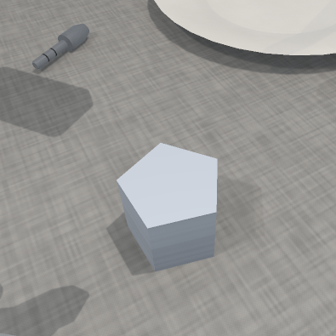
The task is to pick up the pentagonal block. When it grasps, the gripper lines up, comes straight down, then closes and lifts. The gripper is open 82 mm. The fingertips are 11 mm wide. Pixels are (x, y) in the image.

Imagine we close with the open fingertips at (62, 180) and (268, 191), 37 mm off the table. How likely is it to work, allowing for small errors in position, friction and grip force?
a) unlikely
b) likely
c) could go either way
c
